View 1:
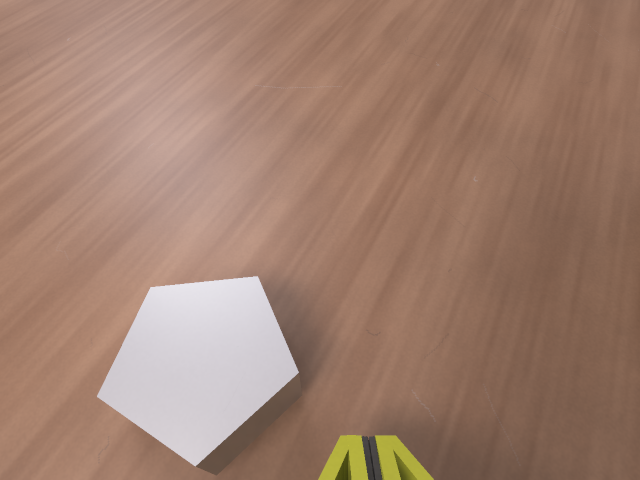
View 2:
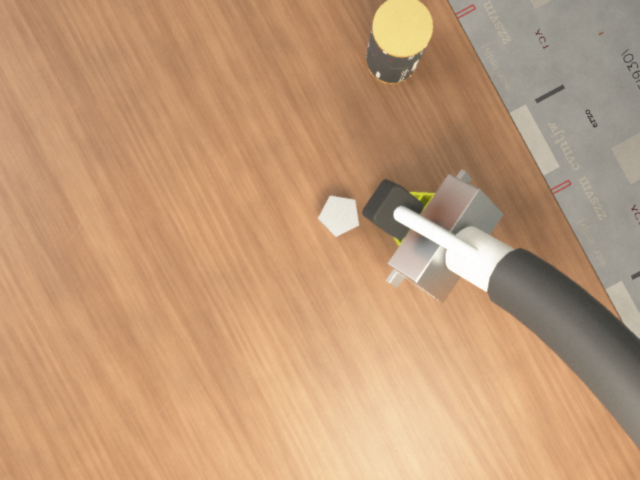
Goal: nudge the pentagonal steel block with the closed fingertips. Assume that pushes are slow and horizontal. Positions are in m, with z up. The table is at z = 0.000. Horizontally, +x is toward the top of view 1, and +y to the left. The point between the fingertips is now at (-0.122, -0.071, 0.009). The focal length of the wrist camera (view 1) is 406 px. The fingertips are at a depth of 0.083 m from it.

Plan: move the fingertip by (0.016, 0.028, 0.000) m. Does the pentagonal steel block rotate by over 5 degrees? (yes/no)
no

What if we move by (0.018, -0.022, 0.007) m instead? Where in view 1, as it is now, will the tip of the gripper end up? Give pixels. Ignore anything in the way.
(467, 372)

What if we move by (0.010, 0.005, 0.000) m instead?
(339, 418)
